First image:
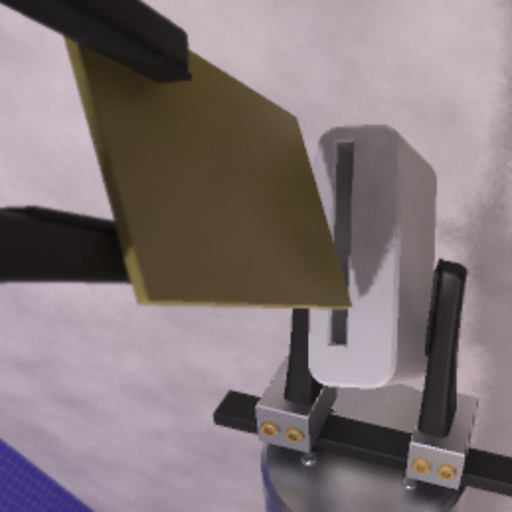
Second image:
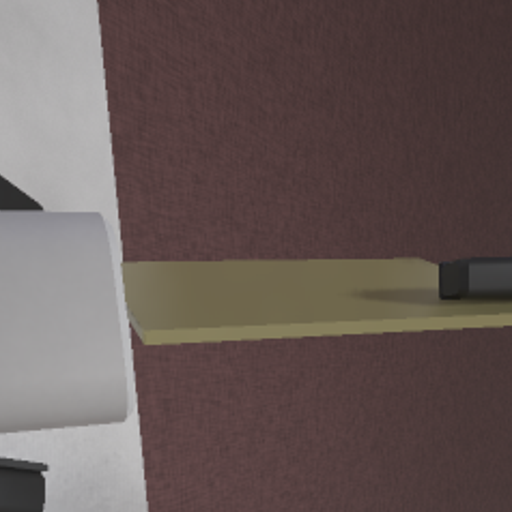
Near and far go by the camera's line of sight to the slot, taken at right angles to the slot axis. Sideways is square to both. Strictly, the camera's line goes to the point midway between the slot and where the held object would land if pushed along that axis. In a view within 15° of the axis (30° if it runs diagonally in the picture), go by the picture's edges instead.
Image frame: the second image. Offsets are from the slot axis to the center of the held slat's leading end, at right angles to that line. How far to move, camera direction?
6.5 mm toward the camera.
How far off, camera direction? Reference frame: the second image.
6.5 mm too far from the camera.
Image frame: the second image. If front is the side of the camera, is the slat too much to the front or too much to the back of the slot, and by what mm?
Too much to the back, 6.5 mm.
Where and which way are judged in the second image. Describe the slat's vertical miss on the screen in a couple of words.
Too far up
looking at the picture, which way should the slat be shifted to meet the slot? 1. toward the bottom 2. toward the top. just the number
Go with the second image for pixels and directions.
1
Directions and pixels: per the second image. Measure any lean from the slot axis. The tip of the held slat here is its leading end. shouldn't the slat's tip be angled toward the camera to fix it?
yes
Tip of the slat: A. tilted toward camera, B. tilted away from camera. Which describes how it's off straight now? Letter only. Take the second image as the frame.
B
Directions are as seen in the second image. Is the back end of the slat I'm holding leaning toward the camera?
Yes.
